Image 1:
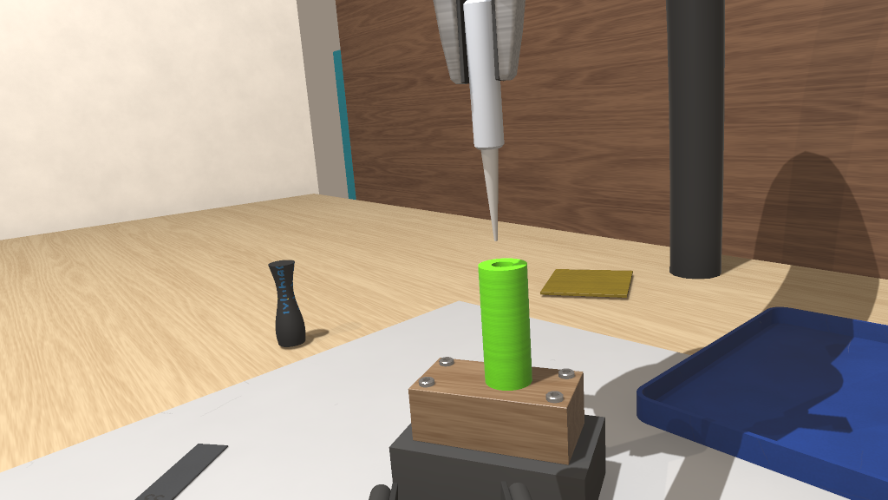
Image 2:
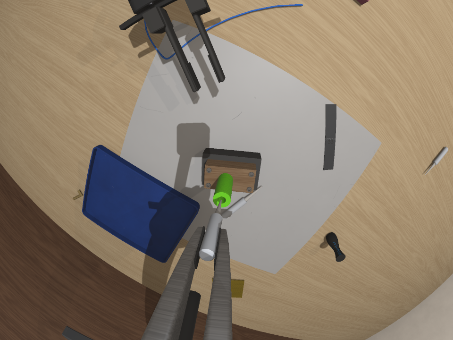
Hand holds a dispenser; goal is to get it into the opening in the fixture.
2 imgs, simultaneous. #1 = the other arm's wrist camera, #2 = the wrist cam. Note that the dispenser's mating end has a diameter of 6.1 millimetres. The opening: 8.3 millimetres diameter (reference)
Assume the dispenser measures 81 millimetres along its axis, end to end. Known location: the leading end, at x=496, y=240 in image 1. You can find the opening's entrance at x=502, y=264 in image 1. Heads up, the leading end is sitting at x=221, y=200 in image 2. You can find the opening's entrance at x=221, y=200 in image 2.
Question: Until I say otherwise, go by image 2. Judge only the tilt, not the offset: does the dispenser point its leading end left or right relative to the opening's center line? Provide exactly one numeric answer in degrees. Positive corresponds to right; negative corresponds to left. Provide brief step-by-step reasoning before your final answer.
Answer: Leading end at x=221, y=200
50 mm back along its center line: x=213, y=229
If it were straight, that would be at x=214, y=234
The difference has a component of 1.8 px left
At about 1.34 px/mm, that's 1.8 / 1.34 = 1.3 mm
Its tail end leans asin(1.3 / 50) = 1° that way, so its leading end points right
So: 1
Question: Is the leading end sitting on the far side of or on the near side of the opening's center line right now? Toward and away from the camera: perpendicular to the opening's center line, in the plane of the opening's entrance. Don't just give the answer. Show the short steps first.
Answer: Image 2: leading end at x=221, y=200, opening at x=221, y=200
Image 1: leading end at x=496, y=240, opening at x=502, y=264
Let g be the gap along the axis, d the offset away from image 2's camera, and s the offset to the right in image 2
s ≈ -0.7 mm
In image 2 it looks 0.2 mm out along the axis: 0.53 g + 0.85 d = 0.2
In image 1 it looks 8.6 mm out along the axis: 0.97 g + 0.23 d + 0.1 s = 8.6
Solving: g = 10.4 mm, d = -6.3 mm
So: Near side
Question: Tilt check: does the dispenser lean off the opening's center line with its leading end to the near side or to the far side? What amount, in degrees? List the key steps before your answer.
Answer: If it were straight, the dispenser would be seen about 32° from end-on
It's seen about 27° from end-on
Its tail end leans 32 - 27 = 5° to the near side, so its leading end points to the far side
So: Far side, 5°
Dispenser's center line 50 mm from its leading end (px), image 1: x=486, y=98
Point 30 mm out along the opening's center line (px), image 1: x=498, y=184
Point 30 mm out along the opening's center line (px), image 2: x=218, y=217
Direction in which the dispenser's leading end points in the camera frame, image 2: [0.08, -0.29, 0.95]
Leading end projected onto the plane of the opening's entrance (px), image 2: x=222, y=194
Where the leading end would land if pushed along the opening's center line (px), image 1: x=497, y=268
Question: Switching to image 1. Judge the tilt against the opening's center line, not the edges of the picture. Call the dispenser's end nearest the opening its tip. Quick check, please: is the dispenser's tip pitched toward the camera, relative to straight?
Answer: No
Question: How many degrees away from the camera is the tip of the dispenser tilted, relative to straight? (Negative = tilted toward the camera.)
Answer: 6°
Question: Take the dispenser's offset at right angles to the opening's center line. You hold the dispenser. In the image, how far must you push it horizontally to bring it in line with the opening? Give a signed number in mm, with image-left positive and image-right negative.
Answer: -1.9 mm
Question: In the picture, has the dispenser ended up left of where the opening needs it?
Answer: Yes
